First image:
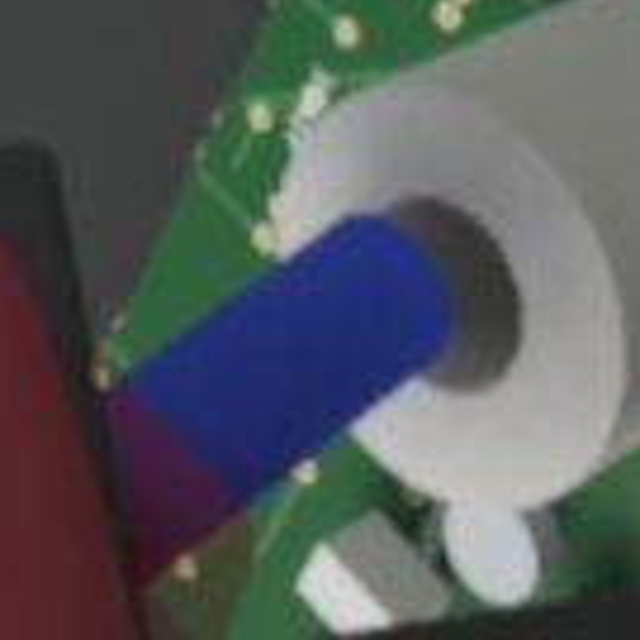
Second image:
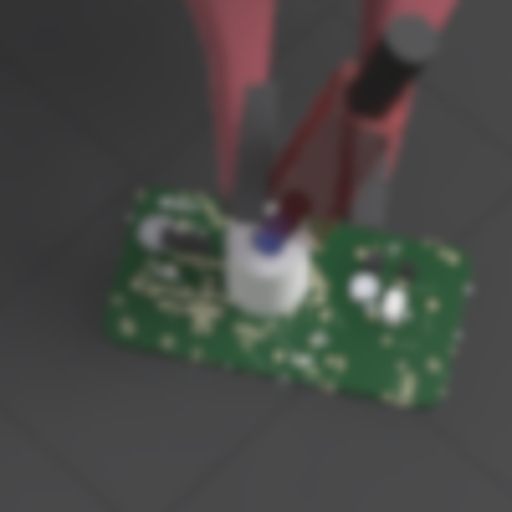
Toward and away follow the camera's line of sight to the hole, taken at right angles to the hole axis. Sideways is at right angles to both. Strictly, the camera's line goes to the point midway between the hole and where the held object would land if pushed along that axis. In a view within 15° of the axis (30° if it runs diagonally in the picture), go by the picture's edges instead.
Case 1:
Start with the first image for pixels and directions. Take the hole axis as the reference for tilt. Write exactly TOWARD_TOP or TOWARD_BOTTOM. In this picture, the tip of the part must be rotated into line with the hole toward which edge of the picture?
TOWARD_BOTTOM
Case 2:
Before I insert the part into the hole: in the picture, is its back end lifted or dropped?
Dropped
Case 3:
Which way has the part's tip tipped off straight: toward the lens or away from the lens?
Toward the lens, by 14°.
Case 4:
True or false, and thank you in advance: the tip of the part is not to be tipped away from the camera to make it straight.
False
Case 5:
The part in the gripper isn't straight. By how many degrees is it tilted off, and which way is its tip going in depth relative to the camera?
14°, tip toward the camera
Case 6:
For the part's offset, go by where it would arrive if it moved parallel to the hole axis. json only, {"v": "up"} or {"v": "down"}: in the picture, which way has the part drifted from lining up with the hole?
{"v": "up"}
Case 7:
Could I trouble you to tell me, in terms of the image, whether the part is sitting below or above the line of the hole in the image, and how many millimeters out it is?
Above, 1 mm
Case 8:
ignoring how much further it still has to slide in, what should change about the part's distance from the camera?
make it closer
